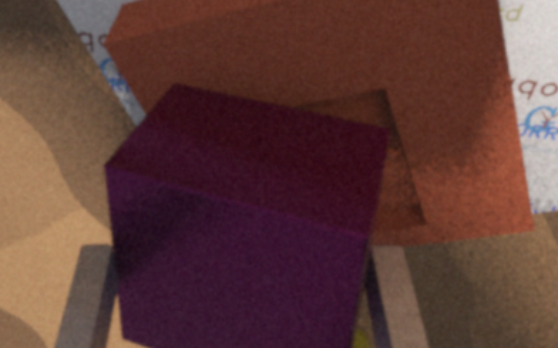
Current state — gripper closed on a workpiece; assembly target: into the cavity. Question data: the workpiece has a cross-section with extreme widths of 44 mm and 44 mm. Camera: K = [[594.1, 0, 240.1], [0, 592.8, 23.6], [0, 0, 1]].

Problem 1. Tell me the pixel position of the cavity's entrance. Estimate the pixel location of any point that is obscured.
[309, 179]
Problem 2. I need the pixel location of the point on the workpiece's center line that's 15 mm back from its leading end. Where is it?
[249, 240]
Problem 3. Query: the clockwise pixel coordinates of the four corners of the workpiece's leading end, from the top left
[177, 83], [388, 128], [362, 288], [182, 236]
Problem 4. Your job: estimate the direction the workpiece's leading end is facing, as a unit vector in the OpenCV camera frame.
[0.33, -0.42, 0.85]
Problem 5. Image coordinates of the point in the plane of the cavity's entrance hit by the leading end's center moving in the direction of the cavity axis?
[274, 158]
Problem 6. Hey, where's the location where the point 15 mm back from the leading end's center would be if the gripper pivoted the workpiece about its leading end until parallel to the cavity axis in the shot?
[267, 251]
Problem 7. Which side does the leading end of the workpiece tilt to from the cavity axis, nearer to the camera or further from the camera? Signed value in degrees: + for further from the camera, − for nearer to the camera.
9
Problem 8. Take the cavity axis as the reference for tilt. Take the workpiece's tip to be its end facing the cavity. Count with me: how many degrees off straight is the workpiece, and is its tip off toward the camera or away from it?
9 degrees, away from the camera.
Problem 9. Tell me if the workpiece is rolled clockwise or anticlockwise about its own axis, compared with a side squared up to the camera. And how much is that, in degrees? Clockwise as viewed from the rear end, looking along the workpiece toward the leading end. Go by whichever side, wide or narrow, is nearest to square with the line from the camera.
15 deg anticlockwise
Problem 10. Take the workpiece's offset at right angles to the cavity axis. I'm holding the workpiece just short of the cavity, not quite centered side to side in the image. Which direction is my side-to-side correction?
Rightward.
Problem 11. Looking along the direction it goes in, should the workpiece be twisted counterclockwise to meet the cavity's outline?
Yes.
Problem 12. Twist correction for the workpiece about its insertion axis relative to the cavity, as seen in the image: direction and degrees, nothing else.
counterclockwise 20°
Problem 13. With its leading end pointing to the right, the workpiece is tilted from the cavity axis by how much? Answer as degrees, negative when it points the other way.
13
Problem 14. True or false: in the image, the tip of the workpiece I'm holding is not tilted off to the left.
True
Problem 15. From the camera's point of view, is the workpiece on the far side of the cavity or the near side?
The near side
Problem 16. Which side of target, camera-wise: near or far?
Near.
